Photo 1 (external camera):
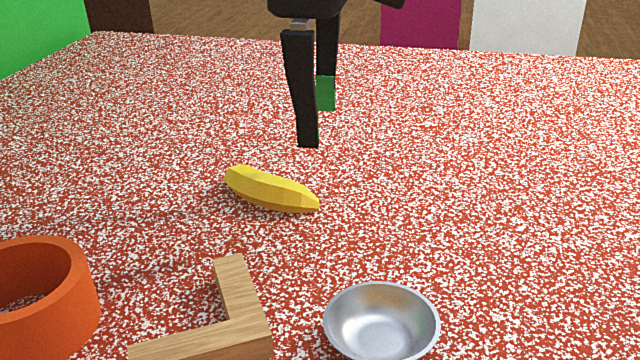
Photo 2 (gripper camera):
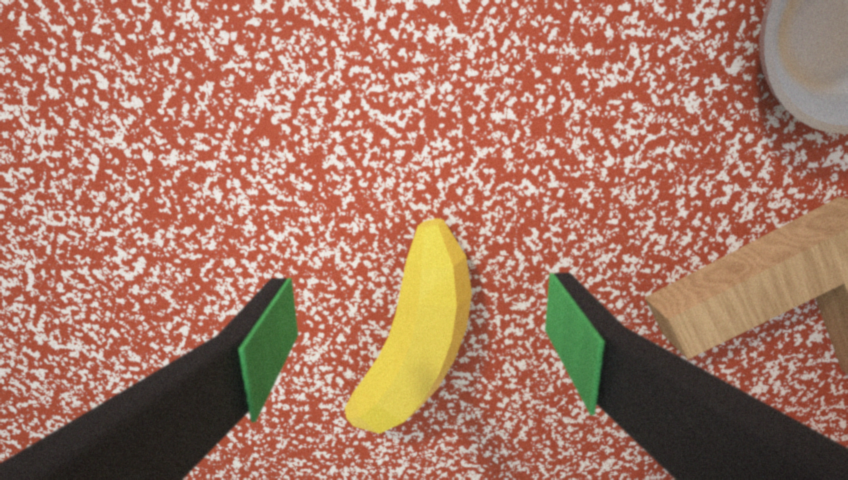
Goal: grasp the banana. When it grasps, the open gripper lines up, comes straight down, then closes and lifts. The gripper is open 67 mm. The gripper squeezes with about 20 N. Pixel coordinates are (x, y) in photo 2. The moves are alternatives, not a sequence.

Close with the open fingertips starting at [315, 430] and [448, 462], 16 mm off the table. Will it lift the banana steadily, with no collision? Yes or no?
No

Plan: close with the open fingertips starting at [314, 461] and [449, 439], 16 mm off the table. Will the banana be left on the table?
Yes.

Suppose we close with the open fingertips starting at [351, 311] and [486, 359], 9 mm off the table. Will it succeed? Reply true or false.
true

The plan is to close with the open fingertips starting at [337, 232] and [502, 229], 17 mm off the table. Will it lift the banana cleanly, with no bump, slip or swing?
No.

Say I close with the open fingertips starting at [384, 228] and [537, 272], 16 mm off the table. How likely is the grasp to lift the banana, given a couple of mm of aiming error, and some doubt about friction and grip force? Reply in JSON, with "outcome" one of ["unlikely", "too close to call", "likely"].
{"outcome": "too close to call"}
